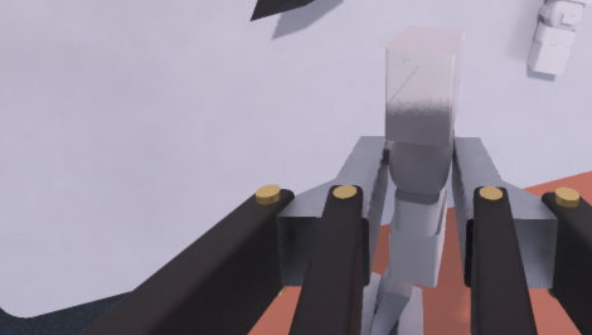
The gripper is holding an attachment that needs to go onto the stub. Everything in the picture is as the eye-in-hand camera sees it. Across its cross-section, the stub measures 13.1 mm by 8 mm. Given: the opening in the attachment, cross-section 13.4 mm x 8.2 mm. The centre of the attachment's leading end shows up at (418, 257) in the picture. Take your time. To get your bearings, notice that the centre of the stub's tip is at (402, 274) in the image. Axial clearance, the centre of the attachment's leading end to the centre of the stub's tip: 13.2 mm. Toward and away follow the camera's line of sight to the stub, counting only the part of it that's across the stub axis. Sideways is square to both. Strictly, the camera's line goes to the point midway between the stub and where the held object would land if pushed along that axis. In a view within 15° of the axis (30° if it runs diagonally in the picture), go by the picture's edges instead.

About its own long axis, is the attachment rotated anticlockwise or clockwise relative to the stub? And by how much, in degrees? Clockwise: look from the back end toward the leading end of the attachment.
5.9° clockwise
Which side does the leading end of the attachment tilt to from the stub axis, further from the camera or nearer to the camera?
nearer
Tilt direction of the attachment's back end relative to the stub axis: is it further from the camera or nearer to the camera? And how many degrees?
2.6° further
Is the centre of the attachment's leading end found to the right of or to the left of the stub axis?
right
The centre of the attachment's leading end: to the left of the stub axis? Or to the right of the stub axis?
right
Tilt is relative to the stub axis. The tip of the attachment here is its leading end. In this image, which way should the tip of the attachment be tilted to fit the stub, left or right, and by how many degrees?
Left, 20.0 degrees
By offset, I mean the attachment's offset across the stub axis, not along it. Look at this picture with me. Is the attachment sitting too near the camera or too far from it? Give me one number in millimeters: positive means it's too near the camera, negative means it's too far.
+1.9 mm
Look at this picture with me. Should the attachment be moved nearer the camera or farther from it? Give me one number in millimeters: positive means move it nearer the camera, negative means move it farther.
-1.9 mm
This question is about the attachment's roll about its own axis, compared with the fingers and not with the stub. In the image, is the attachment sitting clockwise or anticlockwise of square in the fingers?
clockwise
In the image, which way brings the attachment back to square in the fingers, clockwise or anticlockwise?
anticlockwise
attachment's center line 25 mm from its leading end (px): (421, 187)
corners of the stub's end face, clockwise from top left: (394, 251), (416, 259), (411, 298), (387, 290)
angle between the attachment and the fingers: 84.6°
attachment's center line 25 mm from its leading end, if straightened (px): (448, 203)
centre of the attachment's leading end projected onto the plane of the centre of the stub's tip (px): (404, 282)
